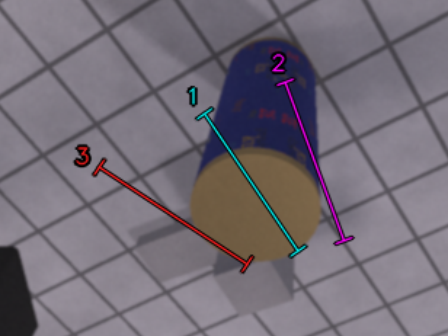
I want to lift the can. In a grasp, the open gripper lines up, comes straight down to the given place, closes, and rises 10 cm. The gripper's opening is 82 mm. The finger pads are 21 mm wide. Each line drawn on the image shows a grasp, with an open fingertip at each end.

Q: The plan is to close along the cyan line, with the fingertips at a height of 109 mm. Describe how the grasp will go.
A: It's held firmly, and lifts cleanly.
